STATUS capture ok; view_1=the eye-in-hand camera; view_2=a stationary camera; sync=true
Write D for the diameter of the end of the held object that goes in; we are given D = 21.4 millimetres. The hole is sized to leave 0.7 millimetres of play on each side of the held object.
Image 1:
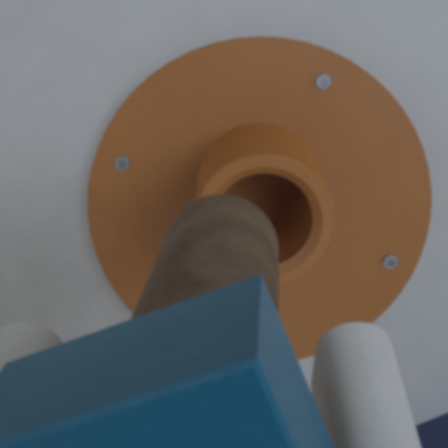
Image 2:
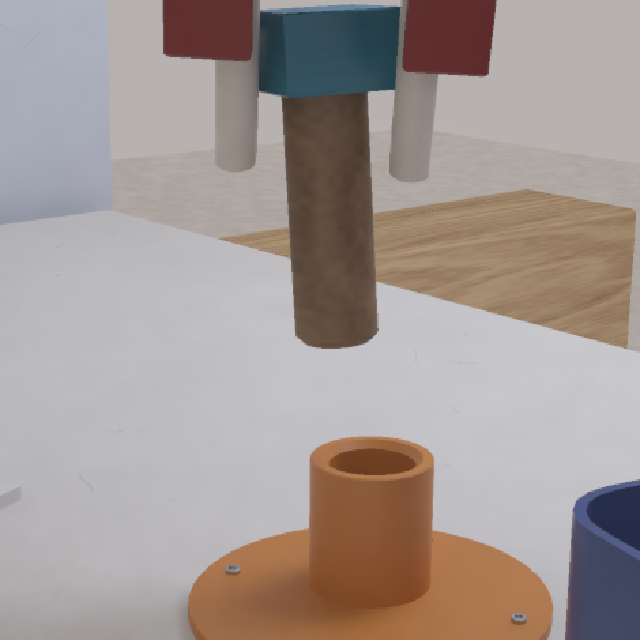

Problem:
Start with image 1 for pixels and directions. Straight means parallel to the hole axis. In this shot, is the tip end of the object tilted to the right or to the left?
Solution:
It's tilted to the right.
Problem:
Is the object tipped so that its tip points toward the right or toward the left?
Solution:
Its tip points toward the right.
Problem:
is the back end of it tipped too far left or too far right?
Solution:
left
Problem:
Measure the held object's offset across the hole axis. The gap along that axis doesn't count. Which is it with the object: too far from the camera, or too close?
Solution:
Too close to the camera, 7 mm.
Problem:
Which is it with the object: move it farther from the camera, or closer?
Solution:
Move it farther from the camera, 7 mm.
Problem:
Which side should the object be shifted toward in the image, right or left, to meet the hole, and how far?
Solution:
Right, 9 mm
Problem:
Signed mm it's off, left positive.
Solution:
9 mm
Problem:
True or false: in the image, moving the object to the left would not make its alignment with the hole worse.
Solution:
False
